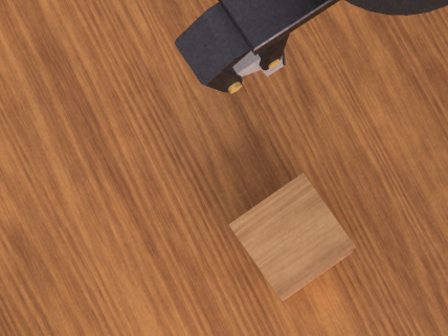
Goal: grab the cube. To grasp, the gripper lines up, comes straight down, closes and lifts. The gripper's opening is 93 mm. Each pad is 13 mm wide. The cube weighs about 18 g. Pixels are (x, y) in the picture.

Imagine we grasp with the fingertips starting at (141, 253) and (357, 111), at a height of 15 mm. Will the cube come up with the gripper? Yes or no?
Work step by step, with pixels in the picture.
Way in: clear.
Between the pads: nothing. They close 3 mm to the side of it.
Answer: No
